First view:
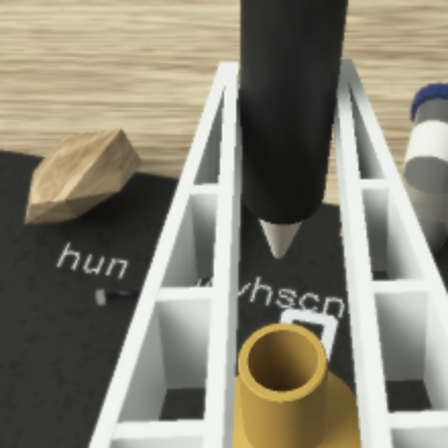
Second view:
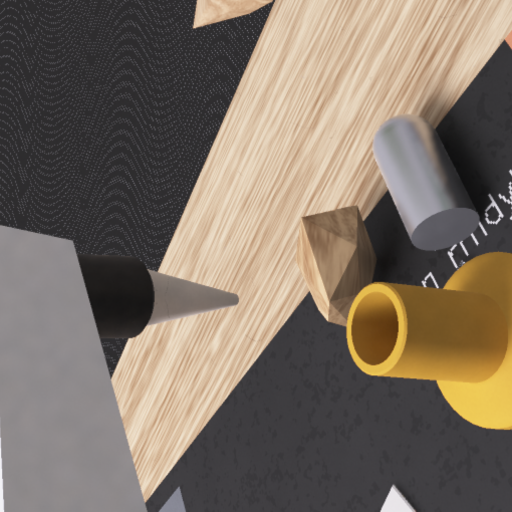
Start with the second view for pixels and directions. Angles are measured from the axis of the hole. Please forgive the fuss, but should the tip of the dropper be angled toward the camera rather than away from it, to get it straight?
Yes
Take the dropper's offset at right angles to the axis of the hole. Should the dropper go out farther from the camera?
No
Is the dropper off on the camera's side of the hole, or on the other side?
the other side
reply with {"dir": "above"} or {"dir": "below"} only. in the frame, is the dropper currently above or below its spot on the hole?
{"dir": "above"}
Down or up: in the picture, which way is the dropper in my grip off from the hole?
up
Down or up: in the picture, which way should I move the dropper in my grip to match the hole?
down
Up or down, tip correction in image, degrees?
Down 3°
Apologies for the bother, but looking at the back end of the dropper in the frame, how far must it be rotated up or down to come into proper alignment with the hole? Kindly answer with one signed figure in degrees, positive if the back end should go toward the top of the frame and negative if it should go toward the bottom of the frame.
+3°
